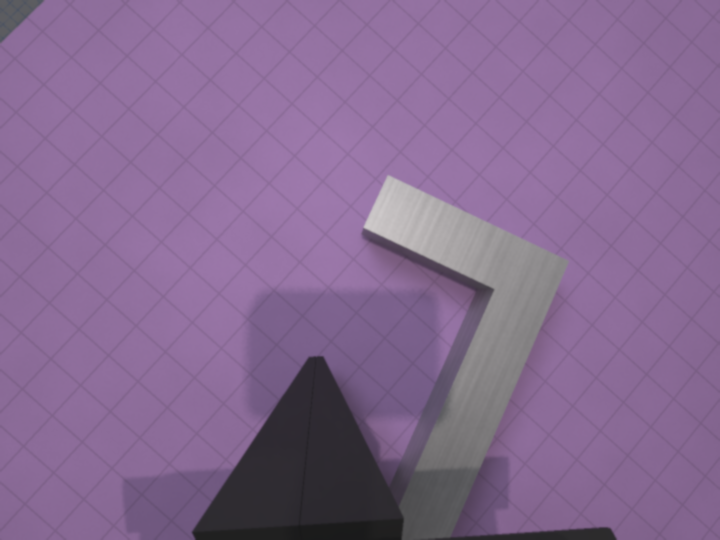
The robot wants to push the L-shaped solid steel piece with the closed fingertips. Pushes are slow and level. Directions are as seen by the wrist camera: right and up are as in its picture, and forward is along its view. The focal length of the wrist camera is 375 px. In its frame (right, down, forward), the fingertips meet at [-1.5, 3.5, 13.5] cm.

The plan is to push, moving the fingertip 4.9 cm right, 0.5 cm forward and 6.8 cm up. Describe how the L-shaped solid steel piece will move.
It slides, and turns clockwise by about 25° (seen from above).
